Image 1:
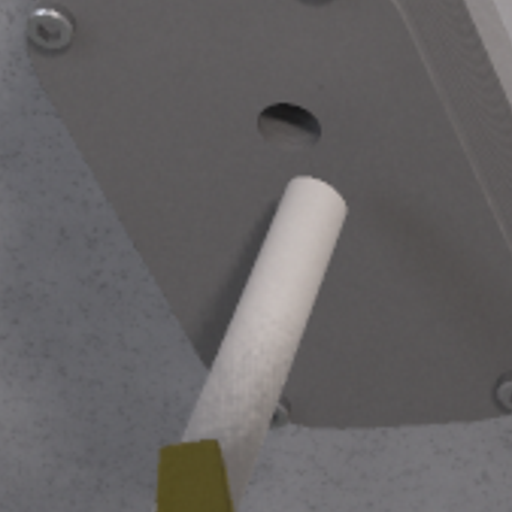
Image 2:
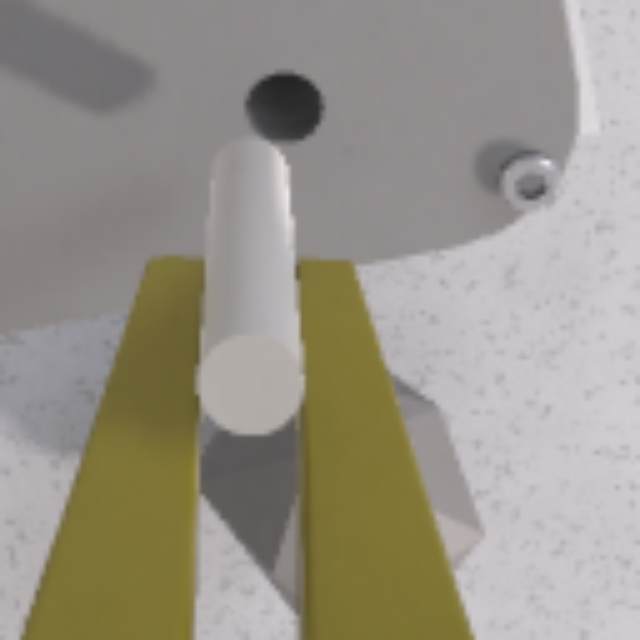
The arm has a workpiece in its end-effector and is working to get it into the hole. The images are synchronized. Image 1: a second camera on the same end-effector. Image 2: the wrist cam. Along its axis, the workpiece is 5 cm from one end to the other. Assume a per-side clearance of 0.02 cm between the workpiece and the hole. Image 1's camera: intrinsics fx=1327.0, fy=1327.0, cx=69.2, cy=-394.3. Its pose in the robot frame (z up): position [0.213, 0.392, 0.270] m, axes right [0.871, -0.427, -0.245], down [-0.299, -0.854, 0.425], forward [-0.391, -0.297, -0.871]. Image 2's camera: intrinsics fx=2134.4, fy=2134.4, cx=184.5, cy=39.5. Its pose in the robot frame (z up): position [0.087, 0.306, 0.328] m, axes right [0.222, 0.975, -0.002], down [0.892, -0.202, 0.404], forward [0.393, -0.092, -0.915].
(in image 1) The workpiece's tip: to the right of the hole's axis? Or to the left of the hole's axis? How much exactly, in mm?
3.5 mm right
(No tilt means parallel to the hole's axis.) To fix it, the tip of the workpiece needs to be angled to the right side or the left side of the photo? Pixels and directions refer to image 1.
It needs to be angled to the left side.
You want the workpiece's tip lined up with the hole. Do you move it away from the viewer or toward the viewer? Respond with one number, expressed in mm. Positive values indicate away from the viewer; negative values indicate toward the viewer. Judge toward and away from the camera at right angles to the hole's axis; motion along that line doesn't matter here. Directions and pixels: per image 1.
-2.2
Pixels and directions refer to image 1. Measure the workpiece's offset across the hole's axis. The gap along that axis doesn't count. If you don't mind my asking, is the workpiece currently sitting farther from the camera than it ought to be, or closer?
farther
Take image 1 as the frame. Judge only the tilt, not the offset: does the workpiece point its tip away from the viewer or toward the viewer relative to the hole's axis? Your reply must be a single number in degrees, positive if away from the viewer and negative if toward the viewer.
-5
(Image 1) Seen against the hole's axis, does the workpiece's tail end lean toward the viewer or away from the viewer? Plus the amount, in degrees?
5° away
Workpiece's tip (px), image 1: [316, 200]
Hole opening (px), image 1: [288, 127]
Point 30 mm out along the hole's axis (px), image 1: [252, 405]
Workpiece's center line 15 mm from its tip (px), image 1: [264, 333]
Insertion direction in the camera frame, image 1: [0.25, -0.43, 0.87]
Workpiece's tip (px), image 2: [249, 174]
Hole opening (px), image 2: [284, 108]
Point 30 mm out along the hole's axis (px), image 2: [301, 294]
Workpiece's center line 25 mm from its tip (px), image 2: [250, 260]
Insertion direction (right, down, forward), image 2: [0.00, -0.40, 0.91]
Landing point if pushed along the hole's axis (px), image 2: [247, 139]
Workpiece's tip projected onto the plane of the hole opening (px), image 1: [321, 150]
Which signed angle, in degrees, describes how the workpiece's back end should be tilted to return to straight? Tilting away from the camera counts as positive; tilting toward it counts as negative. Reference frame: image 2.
+14°
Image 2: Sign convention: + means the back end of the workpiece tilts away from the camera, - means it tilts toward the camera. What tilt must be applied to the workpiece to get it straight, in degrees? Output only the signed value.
+14
